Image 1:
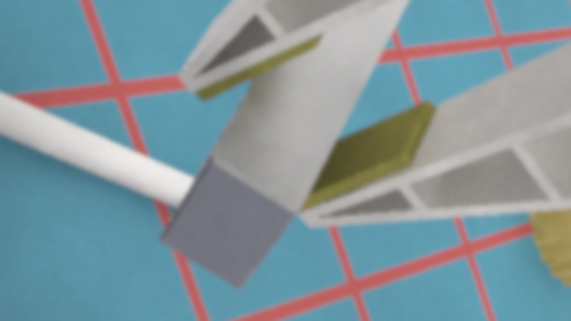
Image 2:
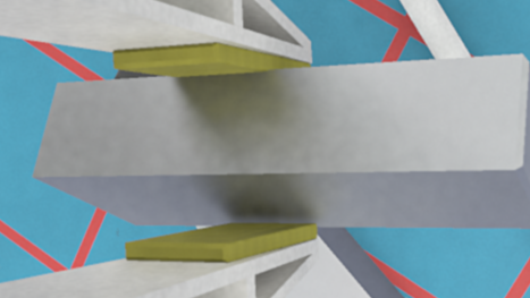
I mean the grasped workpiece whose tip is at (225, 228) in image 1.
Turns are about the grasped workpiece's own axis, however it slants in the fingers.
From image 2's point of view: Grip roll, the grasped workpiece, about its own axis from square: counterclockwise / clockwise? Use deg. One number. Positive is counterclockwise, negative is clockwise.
-23
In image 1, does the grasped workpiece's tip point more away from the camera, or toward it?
toward
